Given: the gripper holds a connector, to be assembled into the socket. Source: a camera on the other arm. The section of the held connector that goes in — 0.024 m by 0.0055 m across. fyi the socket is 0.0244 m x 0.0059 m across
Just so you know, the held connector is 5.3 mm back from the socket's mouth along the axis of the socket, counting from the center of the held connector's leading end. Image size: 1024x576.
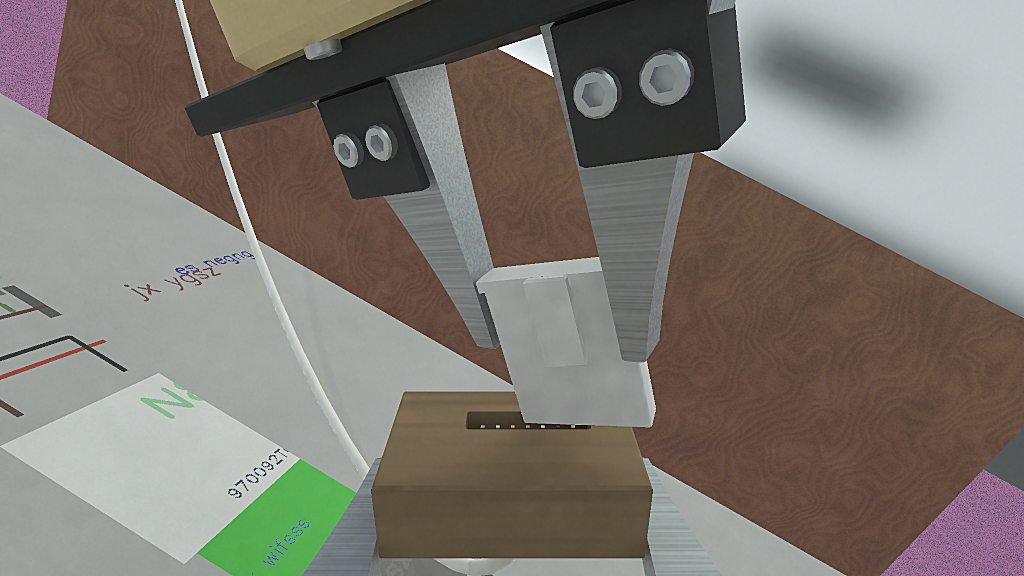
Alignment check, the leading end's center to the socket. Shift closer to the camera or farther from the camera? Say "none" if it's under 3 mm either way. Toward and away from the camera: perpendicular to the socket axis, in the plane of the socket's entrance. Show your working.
Leading end at (588, 416), socket at (527, 420)
Gap along the axis ≈ 5.3 mm
Pushed straight in, it lands at (586, 439)
Its miss has a component of 16.0 px closer to the camera
Scale that way ≈ 3.22 px/mm
Offset = 16.0 / 3.22 = 5.0 mm
=> Farther
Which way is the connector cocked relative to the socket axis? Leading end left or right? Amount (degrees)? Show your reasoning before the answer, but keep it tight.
Leading end at (588, 416)
20 mm back along its center line: (564, 321)
If it were straight, that would be at (594, 317)
The difference has a component of 30.1 px left
At about 5.94 px/mm, that's 30.1 / 5.94 = 5.1 mm
Its back end leans asin(5.1 / 20) = 15° that way, so its leading end points right
=> Right, 15°
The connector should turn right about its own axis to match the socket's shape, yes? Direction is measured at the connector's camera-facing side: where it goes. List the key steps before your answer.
Across its leading end, its midline runs from (528, 414) to (654, 418)
Matched to the socket, that would run from (524, 430) to (653, 402)
So it's rolled about 22° left
=> Yes
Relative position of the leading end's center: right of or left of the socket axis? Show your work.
Leading end at (588, 416), socket at (527, 420)
Gap along the axis ≈ 5.3 mm
Pushed straight in, it lands at (586, 439)
Its miss has a component of 59.4 px right
Scale that way ≈ 5.22 px/mm
Offset = 59.4 / 5.22 = 11.4 mm
=> Right
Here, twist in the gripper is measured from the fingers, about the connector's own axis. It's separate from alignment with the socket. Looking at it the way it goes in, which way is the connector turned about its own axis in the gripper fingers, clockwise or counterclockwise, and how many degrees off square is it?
11° counterclockwise
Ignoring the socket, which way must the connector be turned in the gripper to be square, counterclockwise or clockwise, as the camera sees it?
It must be turned clockwise in the gripper.
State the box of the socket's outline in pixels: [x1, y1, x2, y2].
[465, 411, 591, 429]
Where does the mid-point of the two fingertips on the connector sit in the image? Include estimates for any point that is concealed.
(561, 346)
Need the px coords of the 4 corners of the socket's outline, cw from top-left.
(467, 411), (587, 411), (591, 429), (465, 429)
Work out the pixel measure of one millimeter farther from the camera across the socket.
3.1
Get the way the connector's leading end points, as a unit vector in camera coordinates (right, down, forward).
[0.25, 0.90, 0.36]
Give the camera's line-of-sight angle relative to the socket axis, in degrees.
54°
